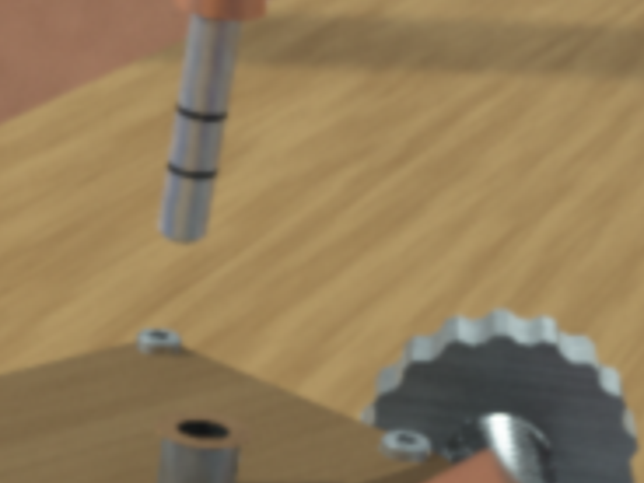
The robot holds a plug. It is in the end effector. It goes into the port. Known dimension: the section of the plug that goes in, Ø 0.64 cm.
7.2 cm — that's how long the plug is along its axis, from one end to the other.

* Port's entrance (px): [203, 429]
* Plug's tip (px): [181, 237]

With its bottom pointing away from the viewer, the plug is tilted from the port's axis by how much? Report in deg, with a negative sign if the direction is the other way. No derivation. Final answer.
4.9

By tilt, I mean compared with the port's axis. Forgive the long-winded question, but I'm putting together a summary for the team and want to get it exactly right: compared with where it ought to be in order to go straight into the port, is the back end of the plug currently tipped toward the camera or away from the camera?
Toward

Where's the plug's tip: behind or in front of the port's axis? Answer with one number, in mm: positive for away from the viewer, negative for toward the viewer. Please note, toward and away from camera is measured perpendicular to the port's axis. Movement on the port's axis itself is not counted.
0.8

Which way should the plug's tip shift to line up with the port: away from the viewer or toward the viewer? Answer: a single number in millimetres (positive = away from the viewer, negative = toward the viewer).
-0.8

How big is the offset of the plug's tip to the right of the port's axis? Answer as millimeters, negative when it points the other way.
-5.9
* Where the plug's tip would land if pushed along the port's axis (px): [158, 422]
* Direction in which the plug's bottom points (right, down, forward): [-0.10, 0.84, 0.53]
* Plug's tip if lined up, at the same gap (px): [227, 244]

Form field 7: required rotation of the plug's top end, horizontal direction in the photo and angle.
Left, 2.4°
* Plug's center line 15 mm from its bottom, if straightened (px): [195, 120]
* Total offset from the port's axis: 6.0 mm
